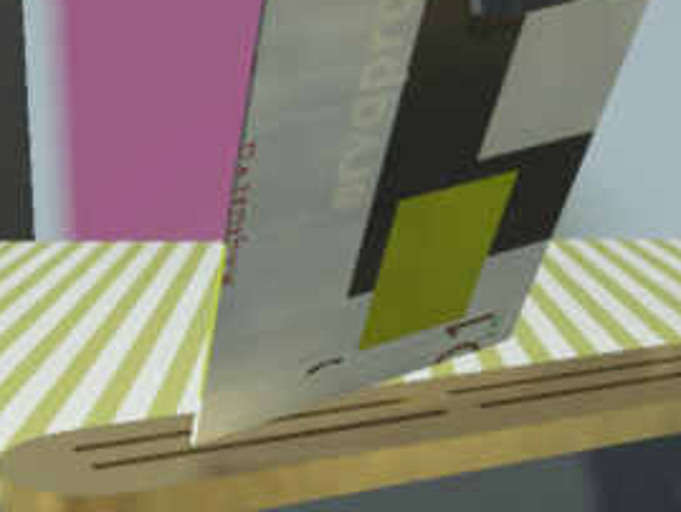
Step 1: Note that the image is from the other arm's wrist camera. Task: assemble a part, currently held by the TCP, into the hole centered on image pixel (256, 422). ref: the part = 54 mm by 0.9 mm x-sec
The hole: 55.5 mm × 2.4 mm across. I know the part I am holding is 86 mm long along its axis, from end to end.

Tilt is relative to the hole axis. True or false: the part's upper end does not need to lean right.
true
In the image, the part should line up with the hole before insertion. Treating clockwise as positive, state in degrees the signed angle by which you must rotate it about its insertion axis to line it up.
+5°
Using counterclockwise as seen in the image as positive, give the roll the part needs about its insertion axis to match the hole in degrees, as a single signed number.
-5
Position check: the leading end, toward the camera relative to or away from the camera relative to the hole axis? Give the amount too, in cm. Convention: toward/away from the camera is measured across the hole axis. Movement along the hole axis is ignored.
Toward, 0.17 cm
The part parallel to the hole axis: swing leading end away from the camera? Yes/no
No
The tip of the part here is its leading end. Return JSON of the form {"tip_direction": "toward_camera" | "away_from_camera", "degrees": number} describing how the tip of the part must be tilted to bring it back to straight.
{"tip_direction": "toward_camera", "degrees": 34}
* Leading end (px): (359, 388)
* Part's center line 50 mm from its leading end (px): (442, 111)
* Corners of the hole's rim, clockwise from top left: (71, 447), (412, 396), (420, 399), (76, 452)
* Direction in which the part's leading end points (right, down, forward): [-0.15, 0.68, 0.71]
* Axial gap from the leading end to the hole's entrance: 0.55 cm
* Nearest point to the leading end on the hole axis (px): (255, 385)
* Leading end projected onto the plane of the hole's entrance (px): (359, 425)
